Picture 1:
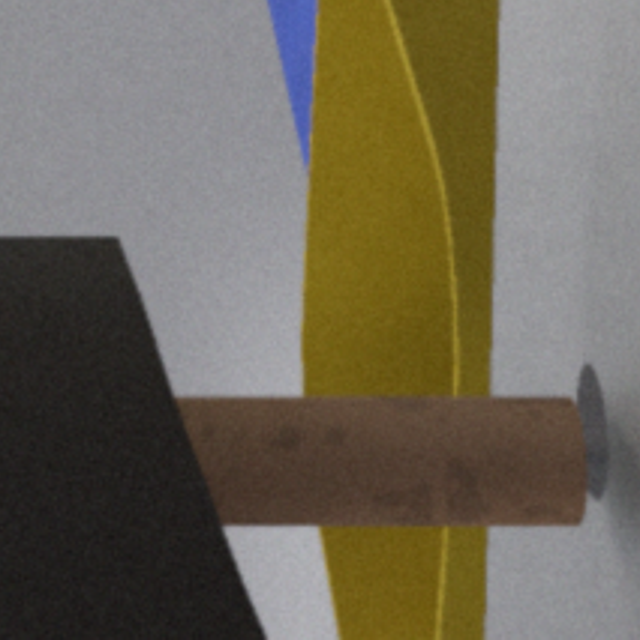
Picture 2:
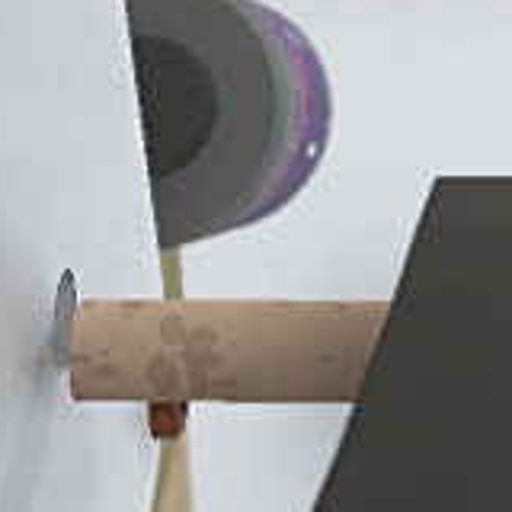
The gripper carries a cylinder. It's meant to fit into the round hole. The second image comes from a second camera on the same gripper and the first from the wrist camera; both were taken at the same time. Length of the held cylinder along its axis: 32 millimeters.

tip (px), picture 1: (572, 460)
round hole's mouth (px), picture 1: (591, 431)
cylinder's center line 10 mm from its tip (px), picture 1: (338, 460)
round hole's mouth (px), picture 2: (64, 321)
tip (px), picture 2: (80, 349)
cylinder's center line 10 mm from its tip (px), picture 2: (263, 350)
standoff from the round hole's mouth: 1.3 mm
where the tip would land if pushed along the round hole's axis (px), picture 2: (55, 349)
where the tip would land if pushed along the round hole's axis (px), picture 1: (603, 460)
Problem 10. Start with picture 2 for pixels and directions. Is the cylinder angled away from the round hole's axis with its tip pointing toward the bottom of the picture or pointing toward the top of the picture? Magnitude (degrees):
0°
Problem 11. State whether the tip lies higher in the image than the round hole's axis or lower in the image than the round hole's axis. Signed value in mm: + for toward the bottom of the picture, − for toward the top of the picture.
1.5
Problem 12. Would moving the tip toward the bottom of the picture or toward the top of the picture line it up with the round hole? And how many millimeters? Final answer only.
up, 1.5 mm
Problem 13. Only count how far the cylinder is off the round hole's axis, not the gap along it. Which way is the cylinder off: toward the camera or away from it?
Toward the camera, 1.6 mm.
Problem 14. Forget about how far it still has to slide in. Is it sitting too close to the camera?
Yes
